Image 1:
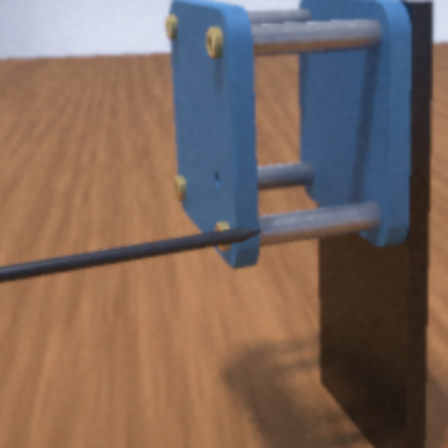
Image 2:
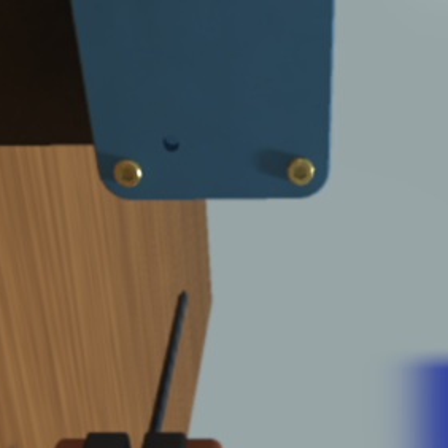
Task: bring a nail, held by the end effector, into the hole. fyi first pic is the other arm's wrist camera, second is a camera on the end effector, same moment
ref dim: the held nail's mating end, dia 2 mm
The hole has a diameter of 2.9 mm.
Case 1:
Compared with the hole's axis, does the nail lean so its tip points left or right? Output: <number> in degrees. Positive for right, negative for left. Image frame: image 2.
1.5
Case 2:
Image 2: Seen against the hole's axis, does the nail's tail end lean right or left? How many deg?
Left, 1.5 degrees
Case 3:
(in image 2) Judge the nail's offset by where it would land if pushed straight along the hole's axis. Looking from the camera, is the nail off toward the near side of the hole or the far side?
Far side
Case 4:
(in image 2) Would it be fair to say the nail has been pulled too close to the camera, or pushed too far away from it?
pushed
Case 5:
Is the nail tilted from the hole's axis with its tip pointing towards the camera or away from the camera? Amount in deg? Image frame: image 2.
Towards, 0.4 degrees
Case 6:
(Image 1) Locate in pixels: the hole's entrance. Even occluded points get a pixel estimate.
(217, 179)
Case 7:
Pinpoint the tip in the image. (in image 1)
(261, 231)
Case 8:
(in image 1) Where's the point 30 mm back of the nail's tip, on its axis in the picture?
(26, 270)
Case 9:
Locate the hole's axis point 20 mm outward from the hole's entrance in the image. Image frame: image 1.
(93, 194)
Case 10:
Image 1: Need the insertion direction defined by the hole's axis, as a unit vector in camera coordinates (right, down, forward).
[0.93, -0.10, 0.36]
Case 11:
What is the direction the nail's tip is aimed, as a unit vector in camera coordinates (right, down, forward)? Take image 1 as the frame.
[0.93, -0.13, 0.35]
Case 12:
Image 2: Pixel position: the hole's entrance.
(170, 143)
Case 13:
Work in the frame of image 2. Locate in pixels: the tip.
(184, 290)
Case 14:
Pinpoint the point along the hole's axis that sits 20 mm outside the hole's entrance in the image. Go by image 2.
(159, 187)
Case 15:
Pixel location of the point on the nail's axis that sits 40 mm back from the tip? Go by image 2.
(158, 410)
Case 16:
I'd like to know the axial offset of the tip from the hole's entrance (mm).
1.5 mm
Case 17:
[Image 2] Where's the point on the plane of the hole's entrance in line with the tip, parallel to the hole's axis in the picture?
(185, 286)
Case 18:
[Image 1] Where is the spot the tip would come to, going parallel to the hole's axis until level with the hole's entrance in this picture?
(271, 229)
